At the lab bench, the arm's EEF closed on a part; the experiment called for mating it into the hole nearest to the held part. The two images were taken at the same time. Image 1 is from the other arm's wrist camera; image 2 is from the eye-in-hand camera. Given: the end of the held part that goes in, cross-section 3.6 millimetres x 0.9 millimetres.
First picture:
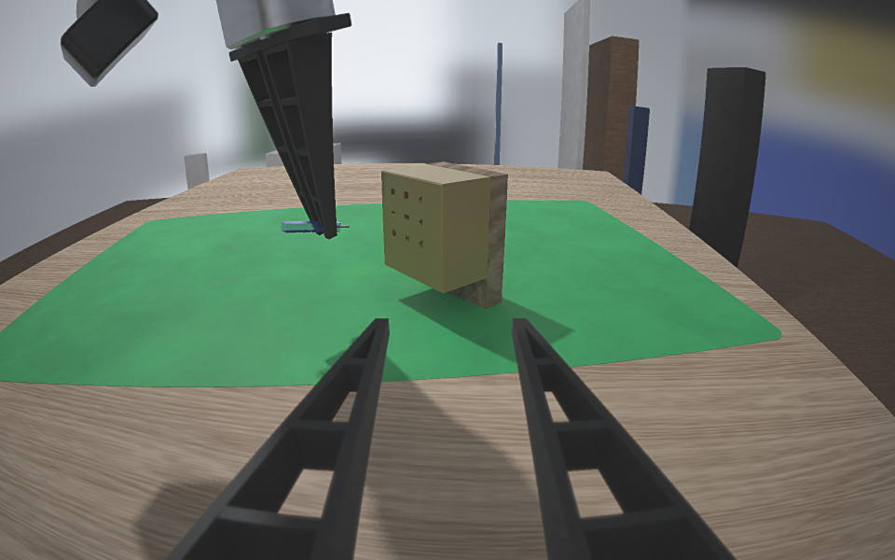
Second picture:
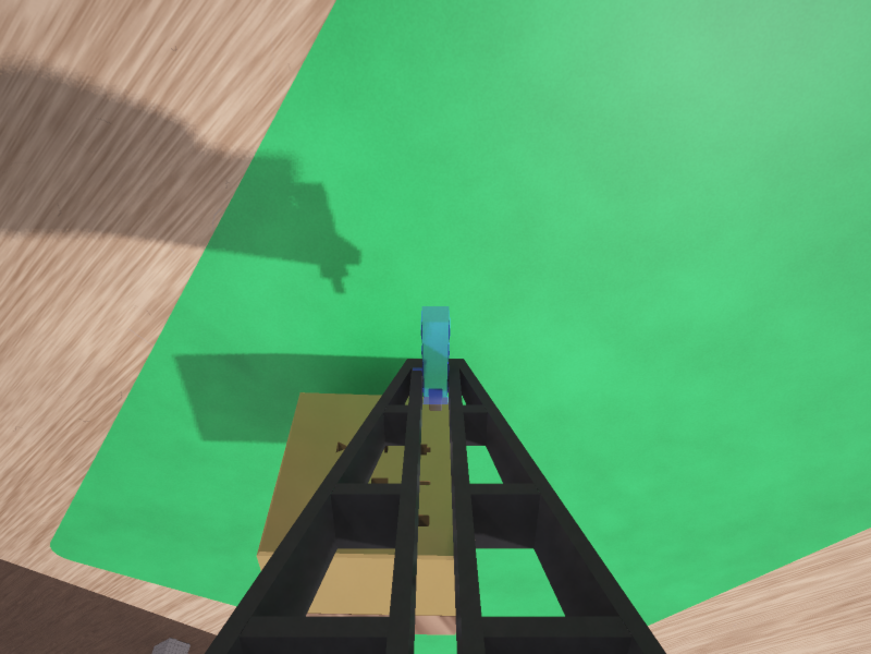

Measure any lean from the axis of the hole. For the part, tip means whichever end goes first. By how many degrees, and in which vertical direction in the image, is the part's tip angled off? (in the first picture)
10° down
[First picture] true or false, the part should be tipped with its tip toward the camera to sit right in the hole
true
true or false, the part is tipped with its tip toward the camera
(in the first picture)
false
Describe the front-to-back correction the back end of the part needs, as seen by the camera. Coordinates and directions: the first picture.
Leaning away from the camera
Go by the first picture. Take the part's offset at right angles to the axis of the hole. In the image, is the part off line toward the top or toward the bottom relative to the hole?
Toward the bottom
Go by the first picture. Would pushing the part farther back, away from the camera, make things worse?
Yes
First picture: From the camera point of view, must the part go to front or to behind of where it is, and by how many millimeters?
To front, 2.9 mm
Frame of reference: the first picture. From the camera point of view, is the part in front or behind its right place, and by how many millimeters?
Behind, 2.9 mm
